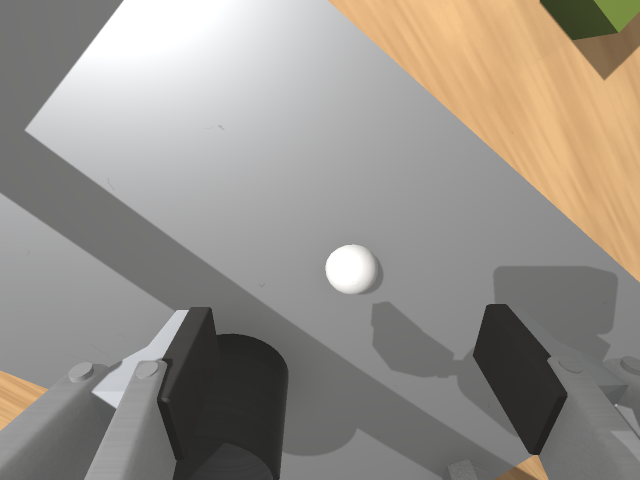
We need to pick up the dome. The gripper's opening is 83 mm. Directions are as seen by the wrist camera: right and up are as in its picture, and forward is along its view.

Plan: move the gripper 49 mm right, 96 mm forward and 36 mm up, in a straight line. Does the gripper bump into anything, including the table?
No
